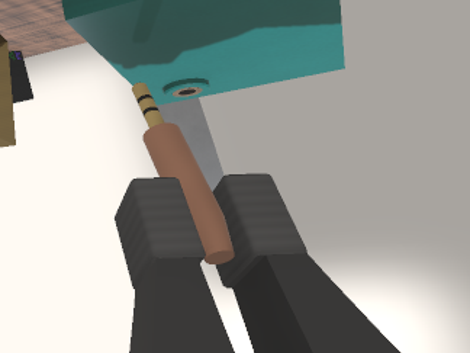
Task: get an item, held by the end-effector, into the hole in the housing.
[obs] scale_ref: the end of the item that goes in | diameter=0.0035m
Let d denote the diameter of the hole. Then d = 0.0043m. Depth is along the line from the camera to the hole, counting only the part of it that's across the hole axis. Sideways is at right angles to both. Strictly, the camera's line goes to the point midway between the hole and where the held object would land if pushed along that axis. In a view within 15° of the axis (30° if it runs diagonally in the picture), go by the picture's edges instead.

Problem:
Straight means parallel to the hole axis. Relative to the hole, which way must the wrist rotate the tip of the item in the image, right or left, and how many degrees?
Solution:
Right, 10 degrees

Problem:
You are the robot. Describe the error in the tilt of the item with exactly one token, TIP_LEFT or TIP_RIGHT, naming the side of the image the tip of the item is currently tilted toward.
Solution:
TIP_LEFT

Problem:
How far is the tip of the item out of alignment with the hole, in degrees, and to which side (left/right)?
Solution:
10 degrees, left

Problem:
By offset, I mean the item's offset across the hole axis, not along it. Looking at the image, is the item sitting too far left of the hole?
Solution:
Yes

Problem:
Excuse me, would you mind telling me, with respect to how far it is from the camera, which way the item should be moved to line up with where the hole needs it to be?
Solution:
Farther from the camera

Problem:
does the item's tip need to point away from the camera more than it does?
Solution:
no

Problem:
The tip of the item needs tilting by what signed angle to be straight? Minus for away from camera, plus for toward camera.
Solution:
+19°
